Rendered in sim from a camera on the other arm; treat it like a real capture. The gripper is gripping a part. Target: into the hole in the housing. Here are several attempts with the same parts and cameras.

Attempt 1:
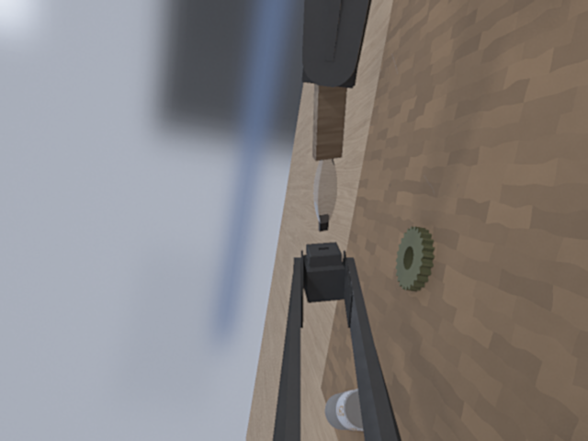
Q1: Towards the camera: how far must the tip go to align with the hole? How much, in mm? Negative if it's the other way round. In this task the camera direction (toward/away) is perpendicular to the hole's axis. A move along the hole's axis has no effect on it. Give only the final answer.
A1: 1.8
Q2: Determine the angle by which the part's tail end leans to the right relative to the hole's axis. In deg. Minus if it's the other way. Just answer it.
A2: 2
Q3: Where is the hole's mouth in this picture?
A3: (323, 248)
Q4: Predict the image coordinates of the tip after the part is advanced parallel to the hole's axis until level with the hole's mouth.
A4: (323, 246)

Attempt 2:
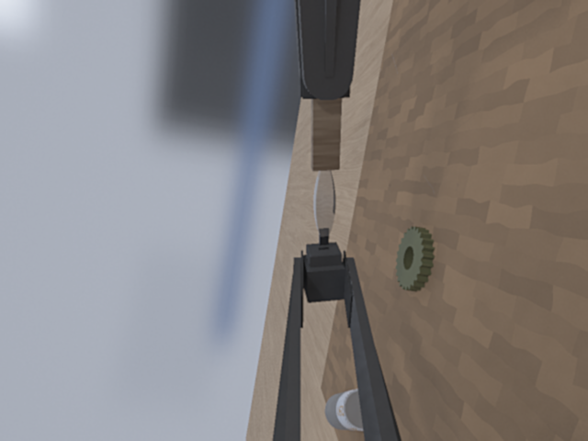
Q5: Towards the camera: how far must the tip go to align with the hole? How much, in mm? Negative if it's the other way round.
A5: 0.0
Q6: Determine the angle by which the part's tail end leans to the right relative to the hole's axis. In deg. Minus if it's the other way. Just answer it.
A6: 0
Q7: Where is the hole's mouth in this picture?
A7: (323, 248)
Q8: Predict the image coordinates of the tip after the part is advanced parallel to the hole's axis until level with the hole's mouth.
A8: (323, 248)

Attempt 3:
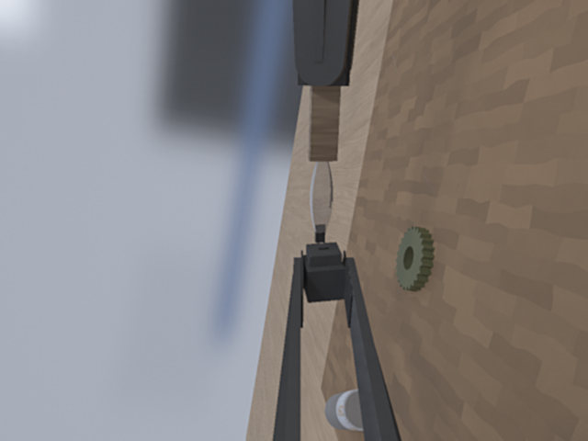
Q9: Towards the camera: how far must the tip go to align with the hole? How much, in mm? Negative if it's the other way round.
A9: -5.8
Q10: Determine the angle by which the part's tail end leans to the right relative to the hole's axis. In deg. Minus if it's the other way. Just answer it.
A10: 1
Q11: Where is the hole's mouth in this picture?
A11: (323, 248)
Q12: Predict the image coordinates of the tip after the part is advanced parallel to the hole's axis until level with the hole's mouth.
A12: (319, 255)

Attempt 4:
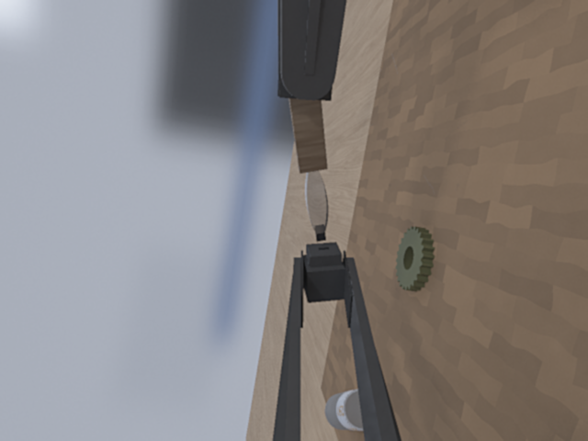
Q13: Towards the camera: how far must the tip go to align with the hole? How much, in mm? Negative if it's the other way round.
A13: -0.3
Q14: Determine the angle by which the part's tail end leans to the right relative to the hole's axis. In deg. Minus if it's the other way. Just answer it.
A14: -6
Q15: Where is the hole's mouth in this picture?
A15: (323, 248)
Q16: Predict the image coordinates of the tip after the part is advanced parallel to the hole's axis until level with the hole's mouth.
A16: (321, 248)
